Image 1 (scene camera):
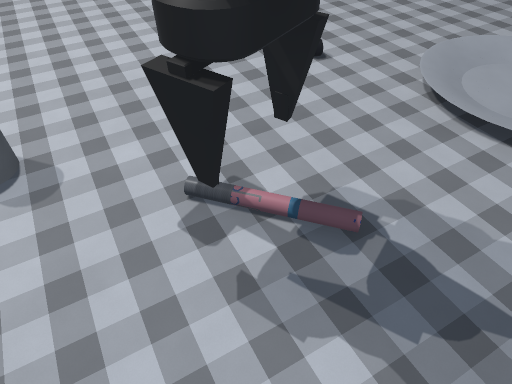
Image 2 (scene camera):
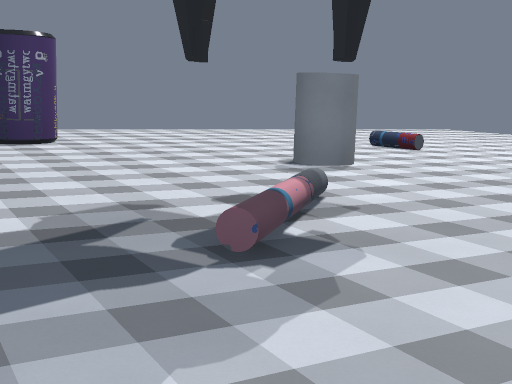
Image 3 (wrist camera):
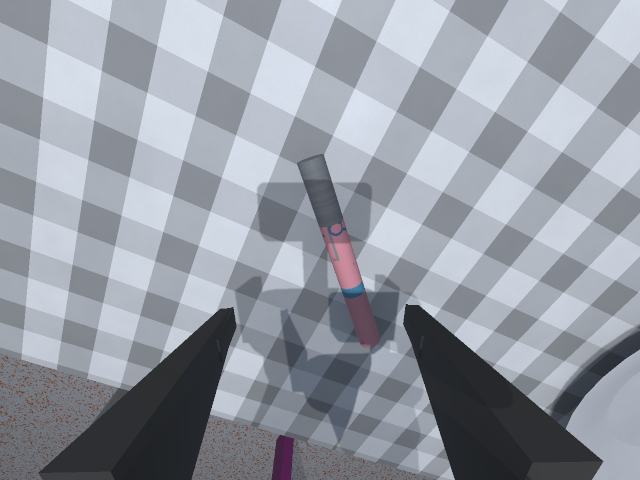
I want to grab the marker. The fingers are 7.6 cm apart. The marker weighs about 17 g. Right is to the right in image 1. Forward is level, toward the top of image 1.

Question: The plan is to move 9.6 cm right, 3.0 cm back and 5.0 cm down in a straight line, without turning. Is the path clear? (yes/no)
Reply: yes
